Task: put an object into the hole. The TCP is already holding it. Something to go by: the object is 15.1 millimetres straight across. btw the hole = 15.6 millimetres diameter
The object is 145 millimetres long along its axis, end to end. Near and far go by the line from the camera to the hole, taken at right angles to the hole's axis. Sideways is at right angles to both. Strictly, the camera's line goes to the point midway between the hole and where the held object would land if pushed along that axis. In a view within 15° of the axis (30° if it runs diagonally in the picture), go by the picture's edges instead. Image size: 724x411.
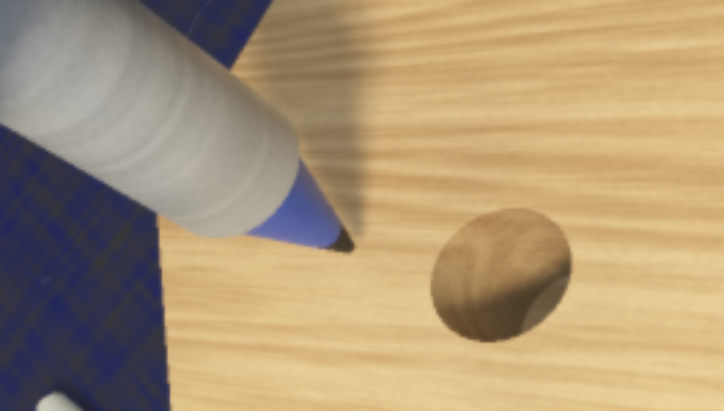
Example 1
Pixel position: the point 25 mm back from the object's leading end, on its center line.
[249, 181]

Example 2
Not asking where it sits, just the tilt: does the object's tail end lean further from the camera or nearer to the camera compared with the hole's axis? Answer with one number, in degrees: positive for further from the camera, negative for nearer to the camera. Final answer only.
-8

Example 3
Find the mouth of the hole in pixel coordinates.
[498, 274]

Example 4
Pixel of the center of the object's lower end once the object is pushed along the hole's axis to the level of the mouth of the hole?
[370, 260]

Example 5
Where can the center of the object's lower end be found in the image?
[348, 247]

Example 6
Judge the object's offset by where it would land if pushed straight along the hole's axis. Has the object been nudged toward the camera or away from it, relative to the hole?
Away from it

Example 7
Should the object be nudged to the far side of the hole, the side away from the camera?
No
